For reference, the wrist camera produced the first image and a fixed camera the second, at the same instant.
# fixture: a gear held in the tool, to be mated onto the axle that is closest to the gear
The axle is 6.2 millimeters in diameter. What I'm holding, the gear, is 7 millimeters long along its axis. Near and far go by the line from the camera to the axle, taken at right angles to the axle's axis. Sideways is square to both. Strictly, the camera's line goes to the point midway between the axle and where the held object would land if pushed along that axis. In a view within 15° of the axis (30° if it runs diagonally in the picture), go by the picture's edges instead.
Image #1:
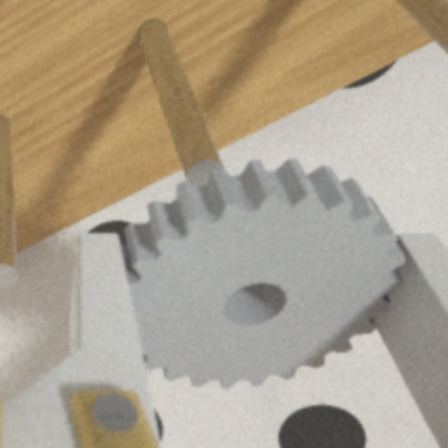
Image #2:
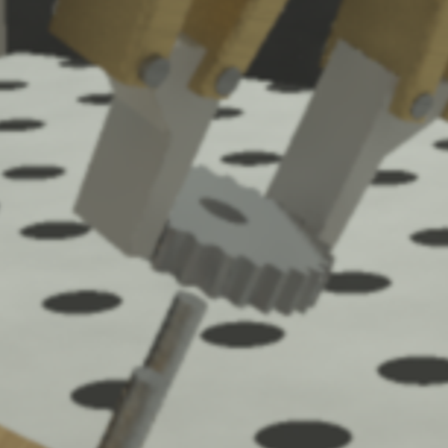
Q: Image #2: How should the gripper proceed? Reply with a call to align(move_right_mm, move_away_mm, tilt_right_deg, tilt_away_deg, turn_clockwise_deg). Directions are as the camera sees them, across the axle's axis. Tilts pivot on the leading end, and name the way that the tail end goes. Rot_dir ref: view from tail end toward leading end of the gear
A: align(0.7, -0.3, 0, 0, 0)
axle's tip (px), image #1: [205, 175]
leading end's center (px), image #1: [240, 266]
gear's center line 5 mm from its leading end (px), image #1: [250, 292]
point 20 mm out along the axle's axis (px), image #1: [236, 259]
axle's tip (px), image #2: [151, 377]
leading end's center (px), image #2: [204, 251]
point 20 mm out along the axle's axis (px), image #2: [202, 267]
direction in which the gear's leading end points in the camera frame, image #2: [-0.39, 0.88, 0.27]
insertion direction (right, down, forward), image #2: [-0.39, 0.88, 0.27]
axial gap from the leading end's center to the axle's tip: 22.4 mm
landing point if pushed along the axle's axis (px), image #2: [147, 374]
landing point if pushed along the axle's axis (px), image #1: [205, 171]
